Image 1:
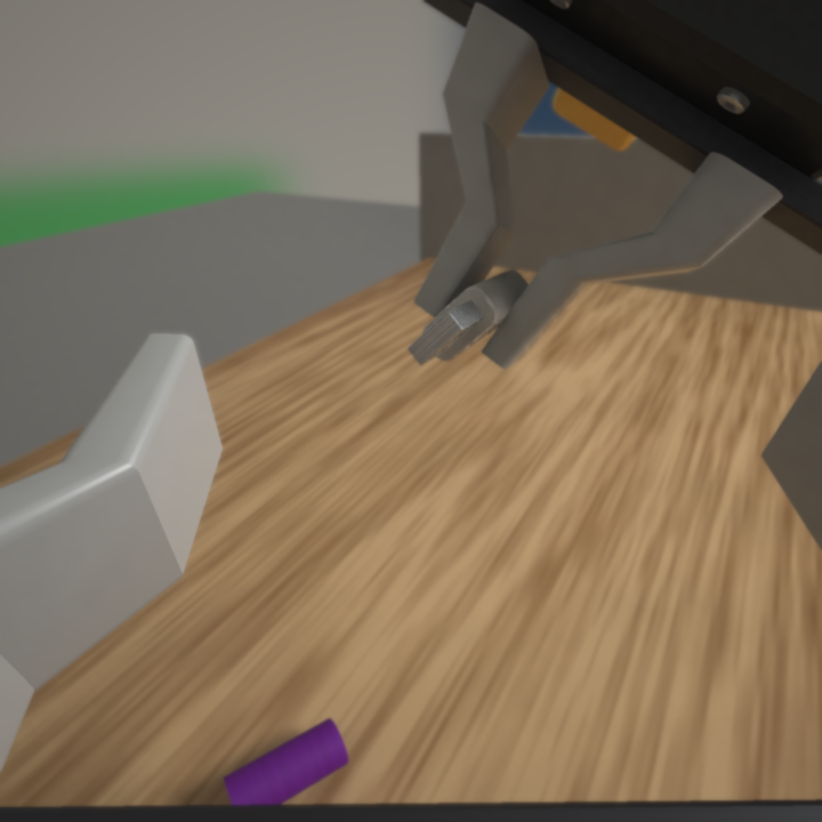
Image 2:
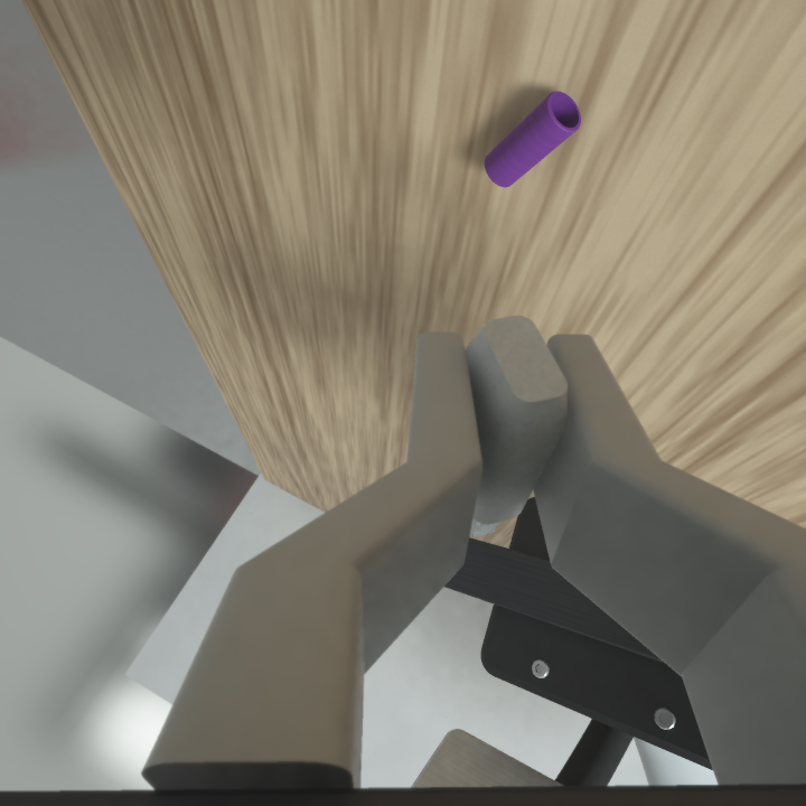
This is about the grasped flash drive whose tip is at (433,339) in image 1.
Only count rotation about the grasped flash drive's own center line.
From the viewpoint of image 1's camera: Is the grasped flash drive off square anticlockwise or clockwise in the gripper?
clockwise

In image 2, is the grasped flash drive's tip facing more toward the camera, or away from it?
away

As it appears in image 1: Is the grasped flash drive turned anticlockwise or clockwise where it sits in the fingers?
clockwise

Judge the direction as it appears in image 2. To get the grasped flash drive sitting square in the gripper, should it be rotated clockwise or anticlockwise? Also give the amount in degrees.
clockwise, 15.9°
